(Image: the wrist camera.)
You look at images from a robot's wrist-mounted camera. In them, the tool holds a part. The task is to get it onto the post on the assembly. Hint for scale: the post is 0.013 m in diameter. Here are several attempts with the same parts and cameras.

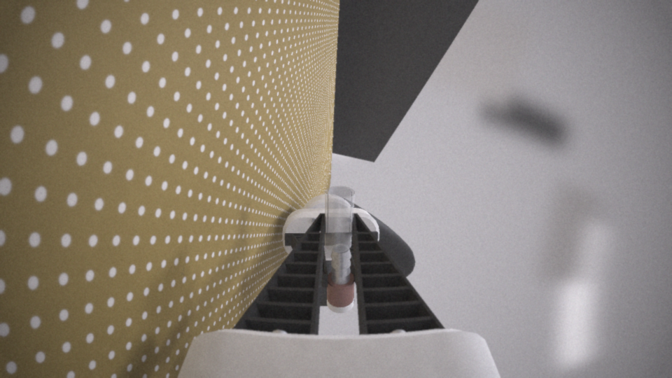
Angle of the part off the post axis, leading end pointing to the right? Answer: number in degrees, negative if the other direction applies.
-2

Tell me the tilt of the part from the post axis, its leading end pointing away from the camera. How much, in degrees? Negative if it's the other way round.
0

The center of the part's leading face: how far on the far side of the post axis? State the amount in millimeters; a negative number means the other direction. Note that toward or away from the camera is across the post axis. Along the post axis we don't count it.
-1.2
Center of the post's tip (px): (341, 248)
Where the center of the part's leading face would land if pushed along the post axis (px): (337, 249)

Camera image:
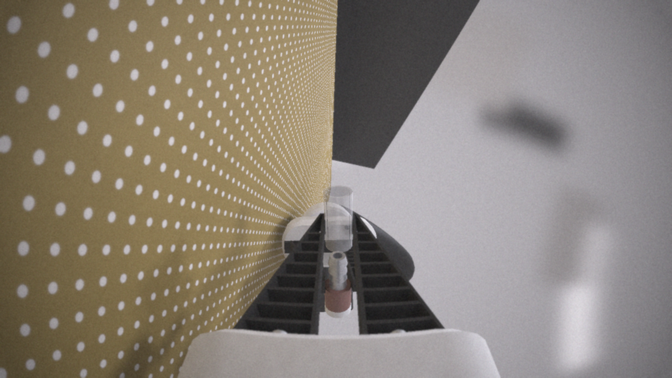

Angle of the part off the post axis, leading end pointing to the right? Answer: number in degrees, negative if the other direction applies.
1

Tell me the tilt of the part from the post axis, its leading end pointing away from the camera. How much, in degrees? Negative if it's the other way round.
1

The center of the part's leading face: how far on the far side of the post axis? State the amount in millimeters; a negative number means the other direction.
-4.2
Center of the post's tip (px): (337, 255)
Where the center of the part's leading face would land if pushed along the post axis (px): (339, 259)

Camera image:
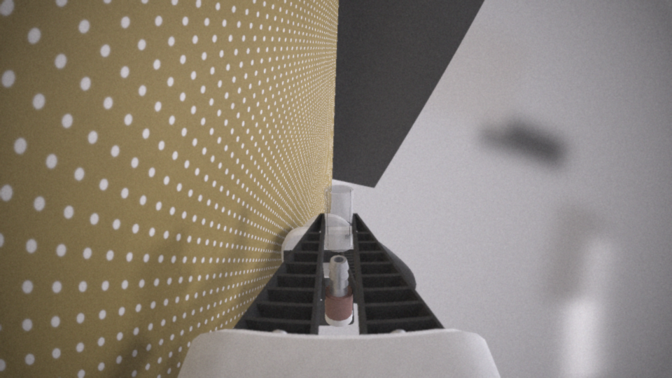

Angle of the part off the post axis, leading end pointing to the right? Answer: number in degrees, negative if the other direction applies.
0

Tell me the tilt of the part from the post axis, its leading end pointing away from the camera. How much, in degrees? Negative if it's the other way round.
0

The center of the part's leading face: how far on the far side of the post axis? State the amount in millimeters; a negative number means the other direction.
0.0
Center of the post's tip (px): (338, 259)
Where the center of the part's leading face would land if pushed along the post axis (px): (338, 259)

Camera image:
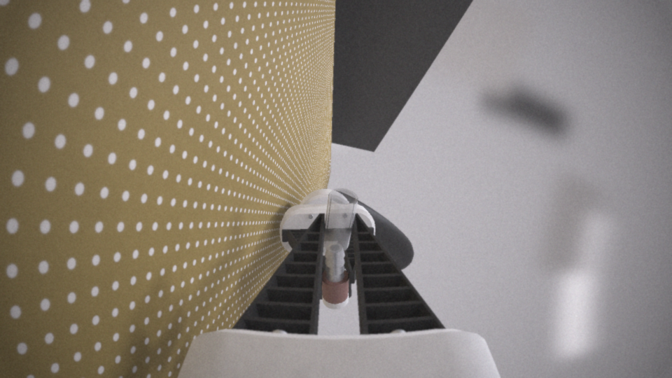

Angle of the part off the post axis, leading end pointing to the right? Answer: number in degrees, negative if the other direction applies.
-7

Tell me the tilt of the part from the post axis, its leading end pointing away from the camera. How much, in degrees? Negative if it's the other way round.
7

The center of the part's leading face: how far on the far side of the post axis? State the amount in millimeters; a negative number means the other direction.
-2.2
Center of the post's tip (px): (334, 247)
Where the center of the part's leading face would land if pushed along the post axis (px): (335, 249)
